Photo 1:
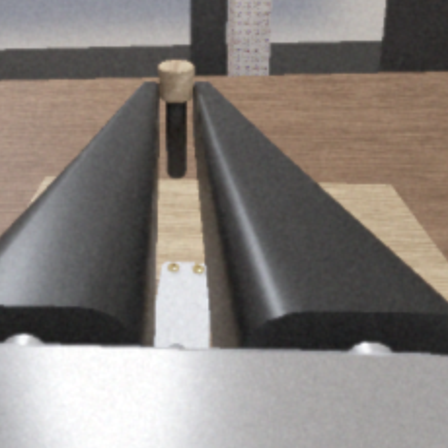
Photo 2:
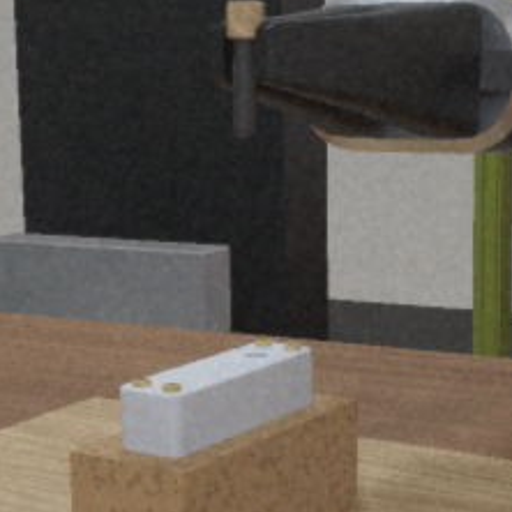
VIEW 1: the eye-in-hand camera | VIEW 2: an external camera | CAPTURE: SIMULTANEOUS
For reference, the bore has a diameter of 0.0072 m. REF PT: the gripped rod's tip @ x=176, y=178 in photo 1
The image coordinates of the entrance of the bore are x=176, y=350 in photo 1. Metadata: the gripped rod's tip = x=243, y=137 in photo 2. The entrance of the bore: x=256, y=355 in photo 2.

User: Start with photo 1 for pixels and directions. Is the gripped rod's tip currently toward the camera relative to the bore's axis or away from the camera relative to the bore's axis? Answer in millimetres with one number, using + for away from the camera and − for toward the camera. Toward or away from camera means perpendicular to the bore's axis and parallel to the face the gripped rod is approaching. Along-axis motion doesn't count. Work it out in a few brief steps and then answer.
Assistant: Photo 1: tip at x=176, y=178, bore at x=176, y=350
Photo 2: tip at x=243, y=137, bore at x=256, y=355
Let g be the gap along the axis, d the offset away from photo 1's camera, and s the offset to the right in photo 1
s ≈ 0.6 mm
In photo 1 it looks 51.0 mm out along the axis: 0.73 g + 0.69 d = 51.0
In photo 2 it looks 64.3 mm out along the axis: 0.98 g - 0.19 d + 0.11 s = 64.3
Solving: g = 66.3 mm, d = 3.8 mm
=> 3.8
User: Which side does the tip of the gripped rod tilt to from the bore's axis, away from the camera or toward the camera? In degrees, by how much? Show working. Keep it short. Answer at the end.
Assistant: Tip at x=176, y=178
30 mm back along its center line: x=176, y=94
If it were straight, that would be at x=175, y=92
The difference has a component of 2.0 px toward the camera
At about 0.97 px/mm, that's 2.0 / 0.97 = 2.1 mm
Its tail end leans asin(2.1 / 30) = 4° that way, so its tip points away from the camera
=> away, 4°
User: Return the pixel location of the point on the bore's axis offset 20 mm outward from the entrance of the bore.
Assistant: x=176, y=304
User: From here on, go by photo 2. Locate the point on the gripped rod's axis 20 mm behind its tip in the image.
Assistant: x=244, y=69
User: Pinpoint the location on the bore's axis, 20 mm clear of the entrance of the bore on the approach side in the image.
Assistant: x=254, y=291
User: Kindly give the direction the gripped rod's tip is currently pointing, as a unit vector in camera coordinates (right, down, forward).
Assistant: [-0.02, 0.99, 0.11]
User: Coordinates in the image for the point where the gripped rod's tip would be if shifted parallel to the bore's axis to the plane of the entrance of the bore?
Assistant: x=248, y=357
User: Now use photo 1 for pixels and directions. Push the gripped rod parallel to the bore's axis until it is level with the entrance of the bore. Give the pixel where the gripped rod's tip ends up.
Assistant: x=178, y=343
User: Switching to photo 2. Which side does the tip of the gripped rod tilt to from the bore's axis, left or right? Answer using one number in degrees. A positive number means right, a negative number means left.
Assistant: -2
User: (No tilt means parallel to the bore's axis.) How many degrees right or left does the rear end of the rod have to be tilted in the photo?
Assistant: 2° left.
